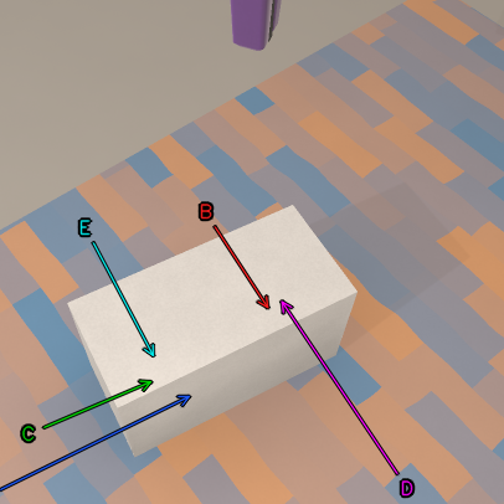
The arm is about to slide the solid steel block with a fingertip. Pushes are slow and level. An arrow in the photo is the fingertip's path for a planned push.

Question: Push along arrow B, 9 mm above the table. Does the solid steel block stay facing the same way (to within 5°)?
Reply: No
